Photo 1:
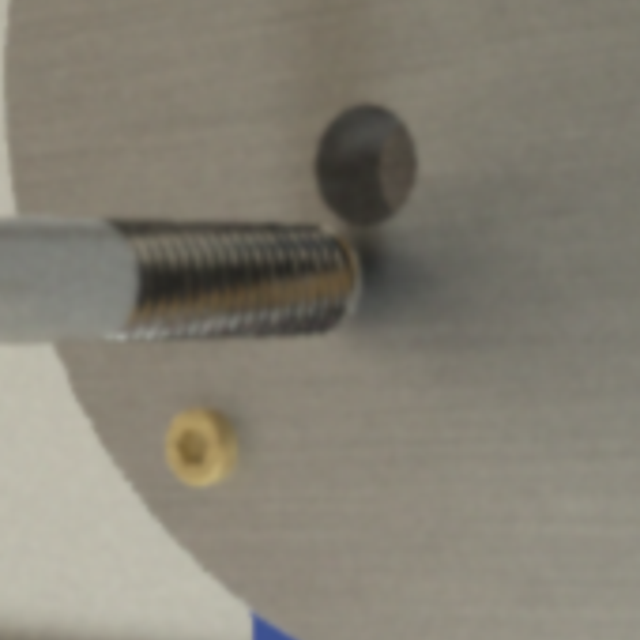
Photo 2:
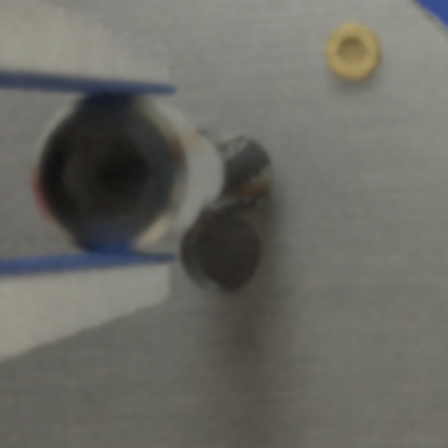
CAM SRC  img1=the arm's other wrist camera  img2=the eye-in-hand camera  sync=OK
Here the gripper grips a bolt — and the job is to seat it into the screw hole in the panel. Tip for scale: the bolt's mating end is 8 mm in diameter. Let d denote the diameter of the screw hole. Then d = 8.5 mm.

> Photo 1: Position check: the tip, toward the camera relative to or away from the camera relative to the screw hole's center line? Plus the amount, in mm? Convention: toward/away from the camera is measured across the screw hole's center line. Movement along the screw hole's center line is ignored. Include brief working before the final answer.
Photo 1: tip at (315, 280), screw hole at (365, 165)
Photo 2: tip at (235, 173), screw hole at (220, 252)
Let g be the gap along the axis, d the offset away from photo 1's camera, and s the offset downward in photo 1
s ≈ 8.0 mm
In photo 1 it looks 2.8 mm out along the axis: 0.57 g + 0.82 d - 0.03 s = 2.8
In photo 2 it looks -3.0 mm out along the axis: 0.22 g - 0.95 d - 0.22 s = -3.0
Solving: g = 2.6 mm, d = 1.9 mm
=> away, 1.9 mm
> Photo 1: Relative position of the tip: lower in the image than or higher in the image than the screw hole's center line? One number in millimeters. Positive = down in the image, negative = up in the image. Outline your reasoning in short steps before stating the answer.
Tip at (315, 280), screw hole at (365, 165)
Gap along the axis ≈ 2.7 mm
Pushed straight in, it lands at (339, 280)
Its miss has a component of 115.5 px down in the image
Scale that way ≈ 14.42 px/mm
Offset = 115.5 / 14.42 = 8.0 mm
=> 8.0
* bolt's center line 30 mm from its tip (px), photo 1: (21, 280)
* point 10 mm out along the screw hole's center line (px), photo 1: (277, 160)
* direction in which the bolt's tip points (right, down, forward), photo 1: [0.72, 0.00, 0.69]
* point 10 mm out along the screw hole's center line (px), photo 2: (198, 256)
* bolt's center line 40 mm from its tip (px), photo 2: (133, 173)
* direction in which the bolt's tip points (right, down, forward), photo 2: [0.26, 0.00, 0.97]
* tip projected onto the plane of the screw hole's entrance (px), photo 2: (240, 173)
